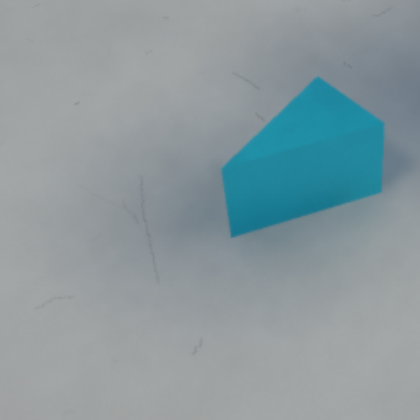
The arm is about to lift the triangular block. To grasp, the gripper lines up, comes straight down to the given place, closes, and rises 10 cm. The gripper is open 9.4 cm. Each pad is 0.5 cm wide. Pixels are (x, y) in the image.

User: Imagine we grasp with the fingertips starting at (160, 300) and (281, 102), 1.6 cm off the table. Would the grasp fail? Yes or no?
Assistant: Yes
